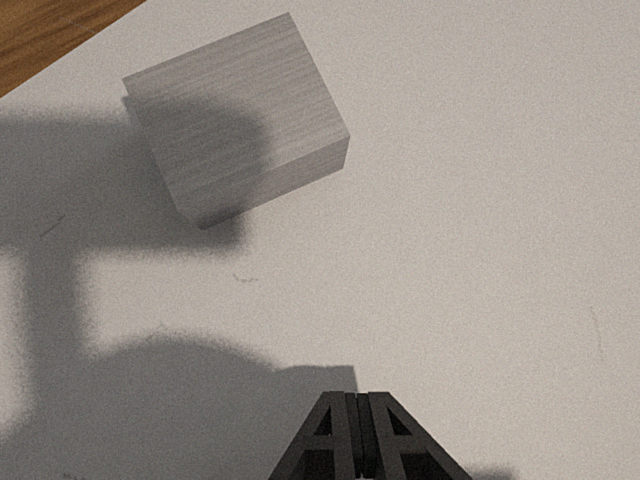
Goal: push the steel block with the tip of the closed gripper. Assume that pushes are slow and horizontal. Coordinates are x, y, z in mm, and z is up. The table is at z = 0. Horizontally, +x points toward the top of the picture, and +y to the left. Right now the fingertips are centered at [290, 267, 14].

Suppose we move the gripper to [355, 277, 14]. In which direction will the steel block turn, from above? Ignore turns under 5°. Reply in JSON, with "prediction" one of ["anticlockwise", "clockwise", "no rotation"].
{"prediction": "anticlockwise"}

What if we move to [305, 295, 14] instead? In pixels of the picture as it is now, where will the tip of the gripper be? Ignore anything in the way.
[227, 331]
